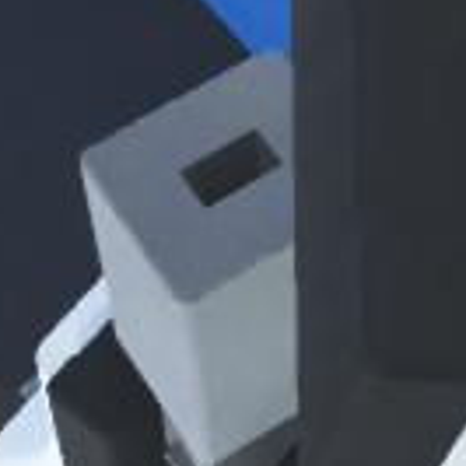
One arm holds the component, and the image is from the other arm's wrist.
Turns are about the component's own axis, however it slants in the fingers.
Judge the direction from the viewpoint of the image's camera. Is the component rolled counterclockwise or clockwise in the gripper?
Clockwise
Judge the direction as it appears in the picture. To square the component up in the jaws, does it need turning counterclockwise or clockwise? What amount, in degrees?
18.4° counterclockwise
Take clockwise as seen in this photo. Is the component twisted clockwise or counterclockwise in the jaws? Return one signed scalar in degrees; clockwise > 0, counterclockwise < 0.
18.4
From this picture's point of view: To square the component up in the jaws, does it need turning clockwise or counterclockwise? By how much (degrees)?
18.4° counterclockwise
